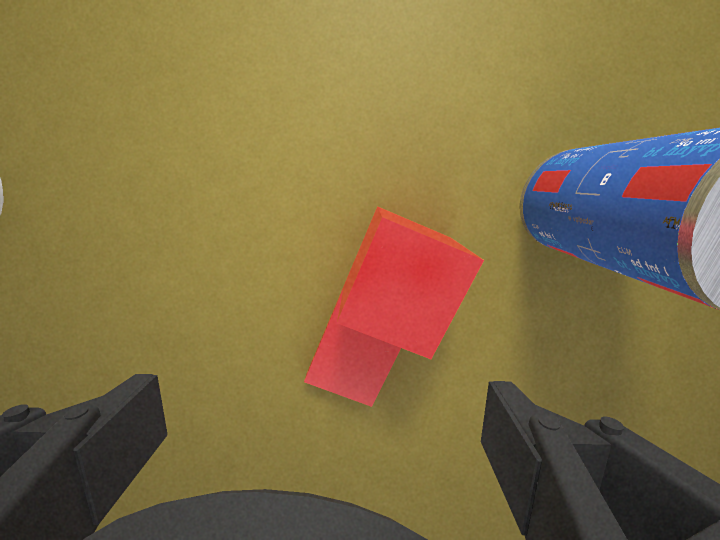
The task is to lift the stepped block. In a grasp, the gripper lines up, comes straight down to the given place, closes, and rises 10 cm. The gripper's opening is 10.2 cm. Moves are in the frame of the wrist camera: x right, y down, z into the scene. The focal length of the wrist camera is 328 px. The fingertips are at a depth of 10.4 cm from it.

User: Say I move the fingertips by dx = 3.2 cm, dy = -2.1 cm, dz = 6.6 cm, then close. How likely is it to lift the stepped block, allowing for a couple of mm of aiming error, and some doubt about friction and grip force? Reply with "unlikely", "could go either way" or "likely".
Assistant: unlikely

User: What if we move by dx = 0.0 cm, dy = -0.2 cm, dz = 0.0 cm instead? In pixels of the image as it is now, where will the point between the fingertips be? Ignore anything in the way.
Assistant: (322, 401)

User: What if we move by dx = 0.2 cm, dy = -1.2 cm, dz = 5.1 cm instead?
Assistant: (339, 338)
